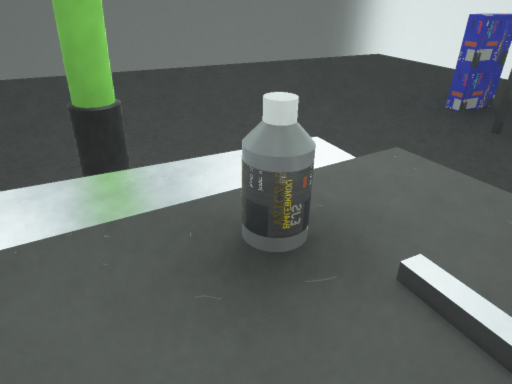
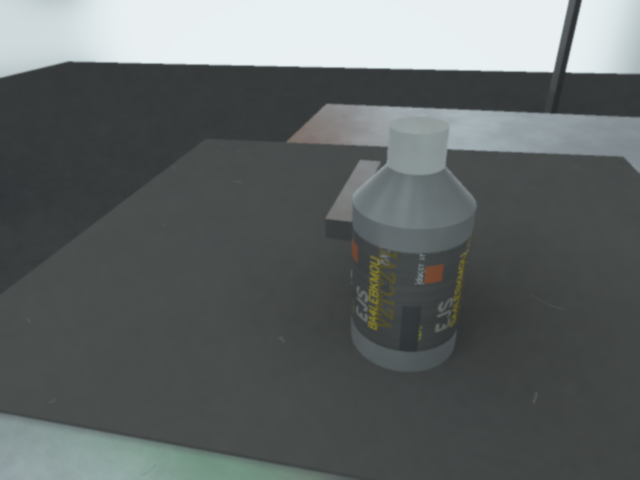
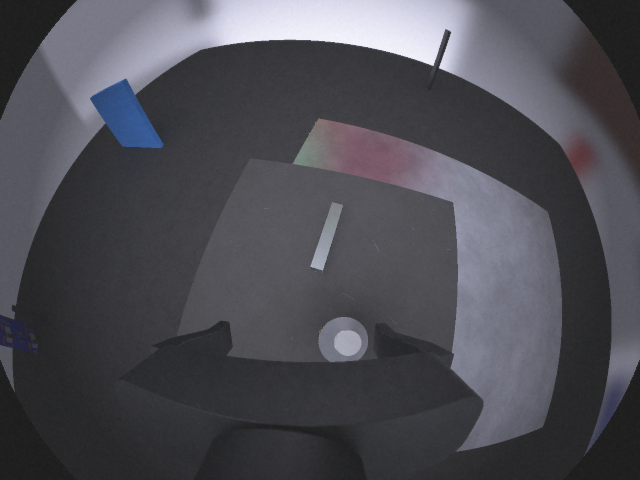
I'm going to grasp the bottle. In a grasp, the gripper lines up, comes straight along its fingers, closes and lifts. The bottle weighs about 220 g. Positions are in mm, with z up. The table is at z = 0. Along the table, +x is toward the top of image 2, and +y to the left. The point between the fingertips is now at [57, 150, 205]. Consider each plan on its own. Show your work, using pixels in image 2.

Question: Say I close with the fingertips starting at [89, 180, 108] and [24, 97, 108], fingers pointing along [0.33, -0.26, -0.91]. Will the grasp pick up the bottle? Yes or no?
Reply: Open fingertips: [270, 145] and [442, 187]
Their height above the table: 108 mm
Way in: clear.
The fingers overlap it by 18 mm from their tips.
They meet a corner or a slope.
That's too steep for friction to hold.
Answer: No

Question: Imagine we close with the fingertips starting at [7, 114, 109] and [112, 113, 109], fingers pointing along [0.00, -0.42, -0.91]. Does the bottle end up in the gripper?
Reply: Open fingertips: [411, 203] and [382, 128]
Their height above the table: 109 mm
Way in: clear.
The fingers overlap it by 20 mm from their tips.
Width at the pads: 28 mm
Once gripped, the pads press on it about 10° from head-on.
Weight: about 220 g
Center of mass: [408, 260]
The pads can hold that.
Answer: Yes
